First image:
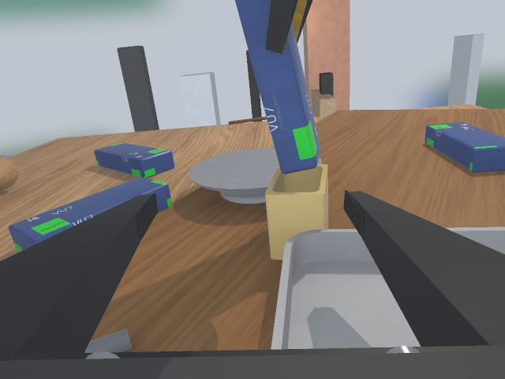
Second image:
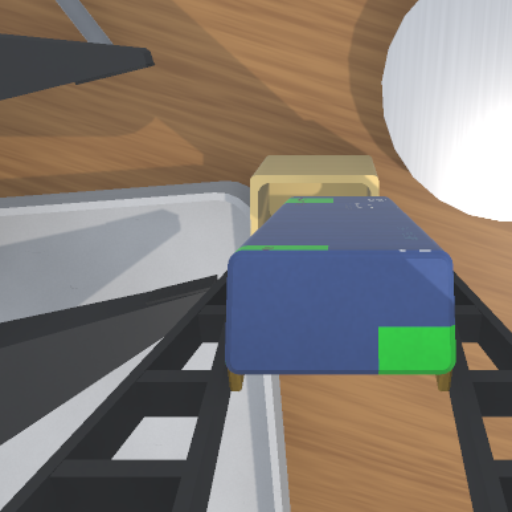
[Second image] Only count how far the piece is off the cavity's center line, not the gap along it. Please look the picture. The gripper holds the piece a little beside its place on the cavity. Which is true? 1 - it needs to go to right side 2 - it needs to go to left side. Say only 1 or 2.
2
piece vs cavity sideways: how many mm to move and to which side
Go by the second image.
7.4 mm, left
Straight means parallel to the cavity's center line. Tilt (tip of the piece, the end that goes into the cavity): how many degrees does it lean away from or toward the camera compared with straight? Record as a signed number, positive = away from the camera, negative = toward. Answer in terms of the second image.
11°
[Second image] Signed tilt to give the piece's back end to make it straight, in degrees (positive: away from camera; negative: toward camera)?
+11°
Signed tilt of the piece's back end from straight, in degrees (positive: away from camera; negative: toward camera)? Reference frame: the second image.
-11°
